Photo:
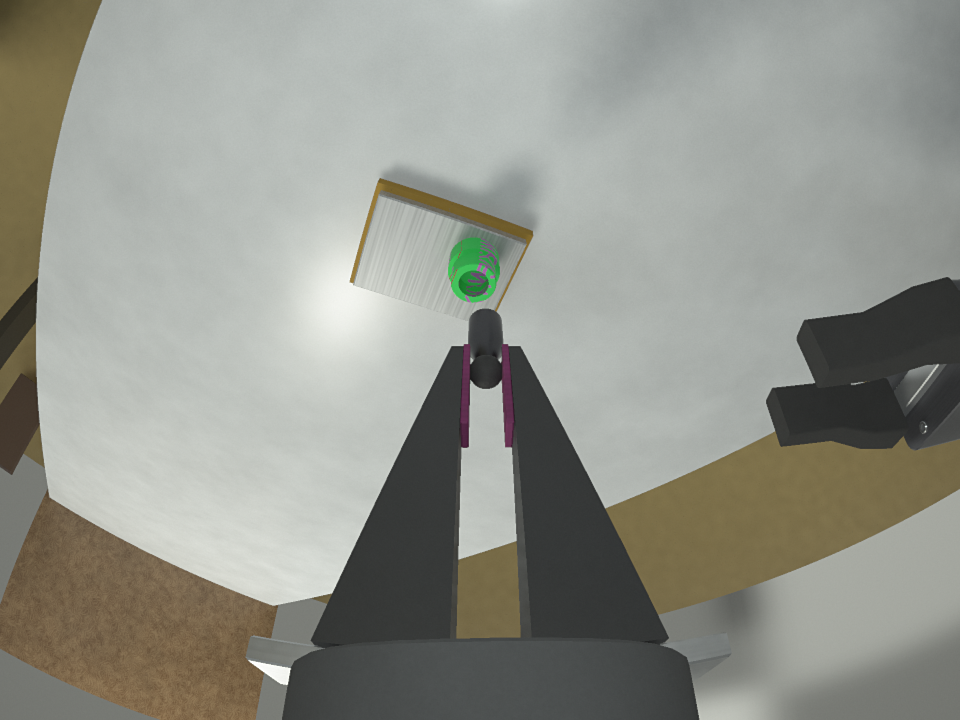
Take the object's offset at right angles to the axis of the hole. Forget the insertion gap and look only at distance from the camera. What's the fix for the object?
Move it toward the camera.
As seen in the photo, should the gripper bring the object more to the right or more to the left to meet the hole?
It should bring it more to the left.
